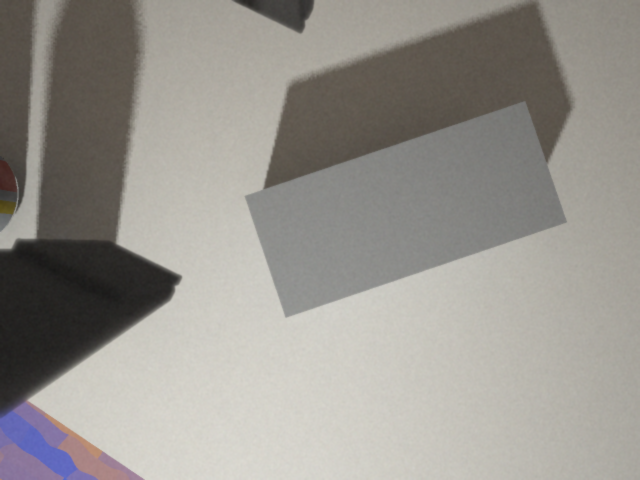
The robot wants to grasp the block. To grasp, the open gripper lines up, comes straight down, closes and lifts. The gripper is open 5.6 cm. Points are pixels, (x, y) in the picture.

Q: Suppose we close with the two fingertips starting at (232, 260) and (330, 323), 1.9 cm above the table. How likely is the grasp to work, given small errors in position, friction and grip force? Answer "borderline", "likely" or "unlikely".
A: unlikely
